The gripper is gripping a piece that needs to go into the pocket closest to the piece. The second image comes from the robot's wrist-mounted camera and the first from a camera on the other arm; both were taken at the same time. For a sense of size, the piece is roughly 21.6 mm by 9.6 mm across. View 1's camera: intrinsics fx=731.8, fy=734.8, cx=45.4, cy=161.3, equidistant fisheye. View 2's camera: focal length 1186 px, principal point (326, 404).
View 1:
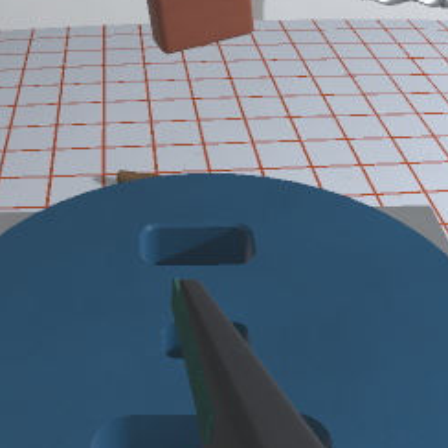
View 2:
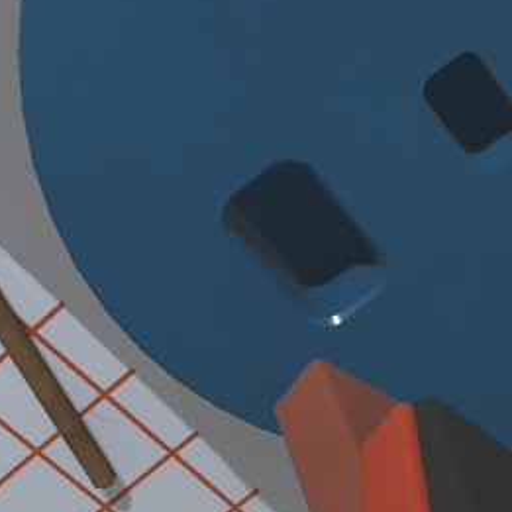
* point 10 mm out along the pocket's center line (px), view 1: (198, 211)

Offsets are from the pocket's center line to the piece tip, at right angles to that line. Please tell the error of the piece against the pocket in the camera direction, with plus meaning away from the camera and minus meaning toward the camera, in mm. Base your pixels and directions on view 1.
-1.0 mm

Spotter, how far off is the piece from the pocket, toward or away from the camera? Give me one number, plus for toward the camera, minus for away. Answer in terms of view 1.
+1.0 mm

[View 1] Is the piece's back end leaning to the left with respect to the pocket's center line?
yes

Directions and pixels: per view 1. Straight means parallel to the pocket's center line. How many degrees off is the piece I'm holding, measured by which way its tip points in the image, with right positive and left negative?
7°
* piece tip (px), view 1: (203, 36)
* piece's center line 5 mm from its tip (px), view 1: (201, 16)
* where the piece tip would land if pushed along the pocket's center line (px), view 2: (312, 241)
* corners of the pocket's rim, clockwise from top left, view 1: (143, 224), (247, 223), (254, 261), (143, 263)
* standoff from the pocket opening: 58.1 mm
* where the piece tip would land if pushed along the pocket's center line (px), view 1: (198, 245)
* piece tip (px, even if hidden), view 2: (357, 416)

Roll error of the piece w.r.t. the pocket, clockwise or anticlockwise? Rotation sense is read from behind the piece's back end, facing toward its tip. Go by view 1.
anticlockwise
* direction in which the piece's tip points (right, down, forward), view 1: [0.21, 0.82, 0.54]
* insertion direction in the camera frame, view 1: [0.08, 0.85, 0.52]
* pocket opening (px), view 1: (197, 242)
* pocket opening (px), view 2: (307, 246)
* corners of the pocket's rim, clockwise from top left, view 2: (216, 215), (293, 154), (394, 275), (321, 330)
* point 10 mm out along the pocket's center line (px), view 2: (313, 269)

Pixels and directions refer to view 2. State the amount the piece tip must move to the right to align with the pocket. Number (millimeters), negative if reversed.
-0.9

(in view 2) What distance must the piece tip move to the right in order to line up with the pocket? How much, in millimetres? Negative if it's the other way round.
-0.9
